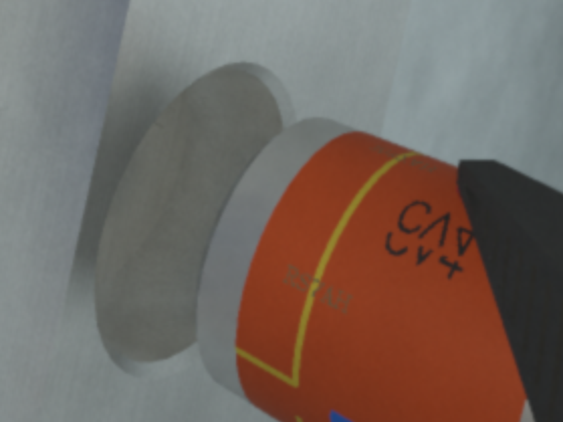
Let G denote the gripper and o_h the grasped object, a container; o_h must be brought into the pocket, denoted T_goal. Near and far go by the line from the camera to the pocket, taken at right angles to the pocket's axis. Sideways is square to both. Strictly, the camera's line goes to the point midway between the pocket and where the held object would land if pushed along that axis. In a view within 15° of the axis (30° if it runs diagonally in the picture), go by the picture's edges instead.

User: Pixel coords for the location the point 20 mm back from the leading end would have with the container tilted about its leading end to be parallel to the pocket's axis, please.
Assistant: (379, 297)
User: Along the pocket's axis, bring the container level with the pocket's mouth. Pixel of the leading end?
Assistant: (202, 211)
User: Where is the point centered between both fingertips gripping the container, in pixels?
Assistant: (460, 326)
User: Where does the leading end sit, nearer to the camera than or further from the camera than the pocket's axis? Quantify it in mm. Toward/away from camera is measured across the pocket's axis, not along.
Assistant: 2.8 mm nearer
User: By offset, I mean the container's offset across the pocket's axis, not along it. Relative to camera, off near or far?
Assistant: Near
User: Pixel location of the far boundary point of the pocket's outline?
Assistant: (272, 250)
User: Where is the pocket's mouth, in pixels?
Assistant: (207, 218)
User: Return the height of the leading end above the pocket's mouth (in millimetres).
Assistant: 15.6
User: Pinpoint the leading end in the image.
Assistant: (274, 246)
